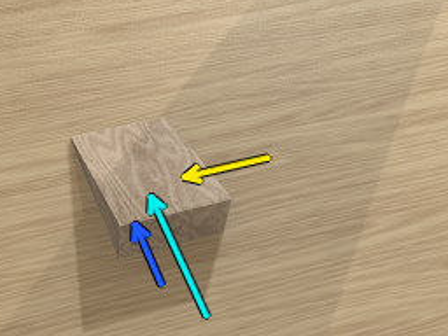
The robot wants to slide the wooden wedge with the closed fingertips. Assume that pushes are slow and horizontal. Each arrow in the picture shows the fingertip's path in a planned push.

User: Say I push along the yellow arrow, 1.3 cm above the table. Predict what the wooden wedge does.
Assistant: It slides along with almost no turn.
